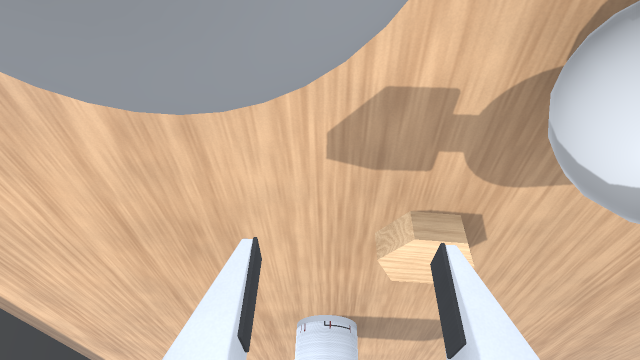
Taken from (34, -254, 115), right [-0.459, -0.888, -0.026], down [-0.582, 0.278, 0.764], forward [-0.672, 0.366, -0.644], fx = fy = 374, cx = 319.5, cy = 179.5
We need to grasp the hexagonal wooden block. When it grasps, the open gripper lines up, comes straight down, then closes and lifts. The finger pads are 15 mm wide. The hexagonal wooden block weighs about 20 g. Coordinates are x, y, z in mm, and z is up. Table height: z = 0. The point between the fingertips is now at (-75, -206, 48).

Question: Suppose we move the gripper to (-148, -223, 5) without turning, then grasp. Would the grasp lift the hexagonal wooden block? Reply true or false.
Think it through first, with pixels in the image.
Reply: Open fingertips: (370, 233) and (486, 237)
Their height above the table: 5 mm
Way in: clear.
The fingers overlap it by 12 mm from their tips.
Width at the pads: 51 mm
Once gripped, the pads press on it about 20° from head-on.
Weight: about 20 g
Center of mass: (423, 249), 10 mm horizontally from the middle of where it's gripped
The pads can hold that.
Answer: true

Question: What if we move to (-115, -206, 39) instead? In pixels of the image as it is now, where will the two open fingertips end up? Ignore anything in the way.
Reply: (312, 272) and (454, 276)
